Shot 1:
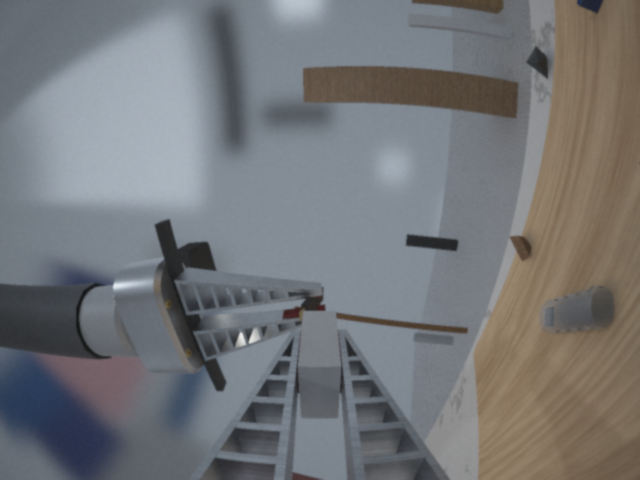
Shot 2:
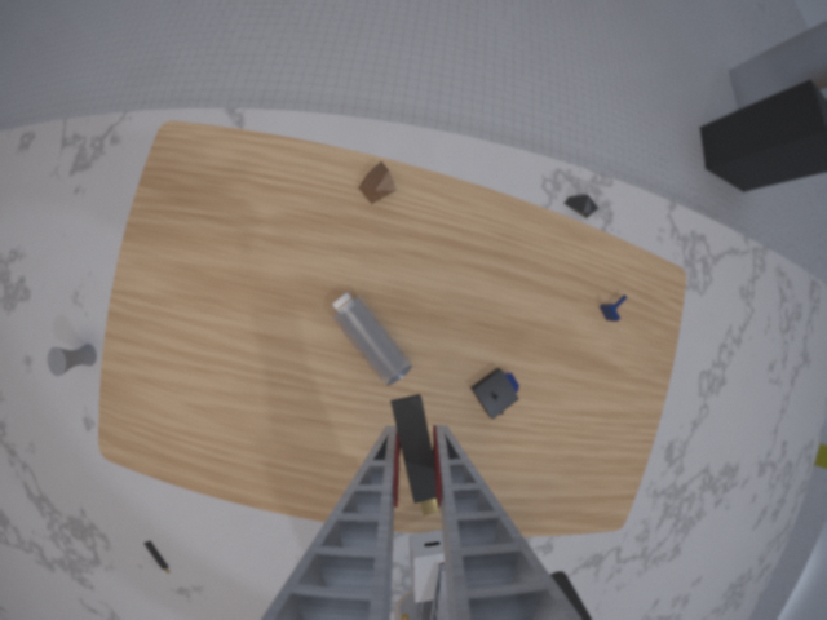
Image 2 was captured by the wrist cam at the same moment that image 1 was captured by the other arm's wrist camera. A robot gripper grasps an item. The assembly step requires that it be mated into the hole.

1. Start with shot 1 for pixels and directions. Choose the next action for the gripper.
Swing the item's back end 16° left and 7° closer to the camera, pivoting on its tip. Move the item 8.7 mm right and 3.2 mm closer to the camera. Then slide it straight in.
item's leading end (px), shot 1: x=300, y=316
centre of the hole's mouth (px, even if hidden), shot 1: x=318, y=344
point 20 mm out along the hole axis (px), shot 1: x=318, y=319
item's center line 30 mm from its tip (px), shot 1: x=316, y=297
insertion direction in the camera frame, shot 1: [0.00, 0.29, -0.96]
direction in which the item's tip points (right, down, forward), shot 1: [-0.26, 0.15, -0.95]
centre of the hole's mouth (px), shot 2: x=432, y=544
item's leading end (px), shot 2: x=430, y=513
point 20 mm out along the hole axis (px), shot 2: x=432, y=508
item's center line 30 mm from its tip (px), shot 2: x=411, y=425
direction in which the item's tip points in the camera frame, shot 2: [0.19, 0.98, 0.05]
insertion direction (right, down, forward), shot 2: [0.02, 0.95, 0.30]
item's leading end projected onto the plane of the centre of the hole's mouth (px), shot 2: x=429, y=563
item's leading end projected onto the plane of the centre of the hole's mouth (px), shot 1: x=297, y=349
